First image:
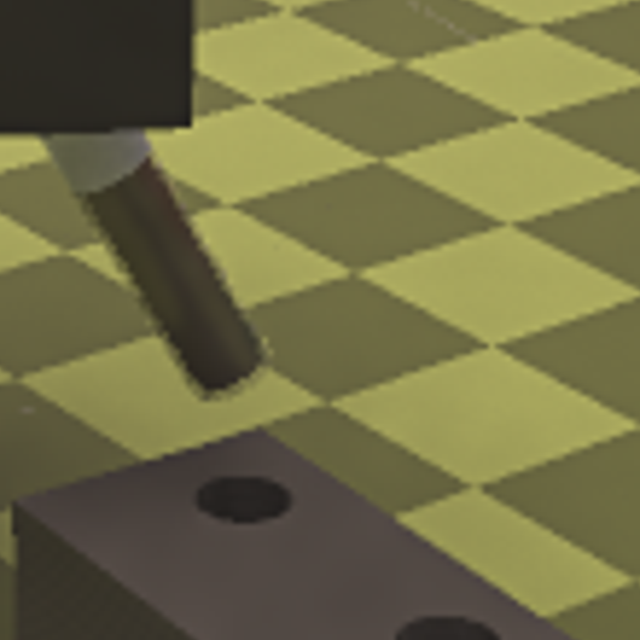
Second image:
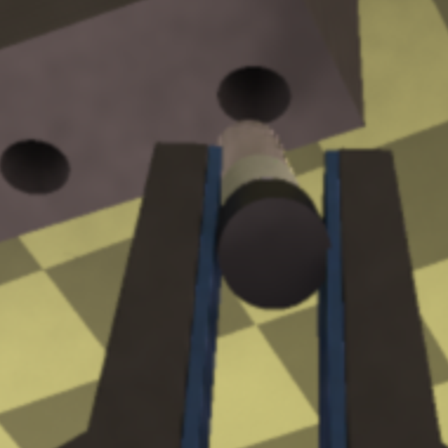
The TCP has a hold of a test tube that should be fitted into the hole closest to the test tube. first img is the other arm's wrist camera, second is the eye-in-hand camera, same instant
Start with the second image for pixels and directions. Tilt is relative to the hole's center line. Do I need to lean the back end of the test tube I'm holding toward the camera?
No.
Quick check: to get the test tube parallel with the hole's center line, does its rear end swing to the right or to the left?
Left
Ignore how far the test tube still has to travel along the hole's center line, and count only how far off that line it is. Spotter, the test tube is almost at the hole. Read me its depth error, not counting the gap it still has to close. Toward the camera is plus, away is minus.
+1.2 mm
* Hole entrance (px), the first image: (243, 498)
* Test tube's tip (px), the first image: (234, 377)
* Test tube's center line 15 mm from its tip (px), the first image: (157, 247)
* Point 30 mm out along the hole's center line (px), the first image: (251, 206)
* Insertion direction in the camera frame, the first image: [-0.03, 0.86, 0.50]
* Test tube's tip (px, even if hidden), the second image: (248, 153)
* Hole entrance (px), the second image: (254, 95)
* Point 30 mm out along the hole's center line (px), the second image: (245, 259)
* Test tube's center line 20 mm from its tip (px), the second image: (257, 186)
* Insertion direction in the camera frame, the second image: [0.02, -0.51, 0.86]
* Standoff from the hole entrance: 0.0130 m
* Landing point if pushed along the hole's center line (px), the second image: (251, 88)
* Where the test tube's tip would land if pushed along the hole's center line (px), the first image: (231, 501)
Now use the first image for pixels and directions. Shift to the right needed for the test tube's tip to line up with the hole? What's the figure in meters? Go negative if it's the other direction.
0.0011
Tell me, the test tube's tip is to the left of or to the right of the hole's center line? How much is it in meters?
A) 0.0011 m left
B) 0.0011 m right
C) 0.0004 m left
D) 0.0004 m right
A
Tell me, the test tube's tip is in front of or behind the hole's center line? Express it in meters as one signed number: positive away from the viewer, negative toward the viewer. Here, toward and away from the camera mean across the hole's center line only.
-0.0006
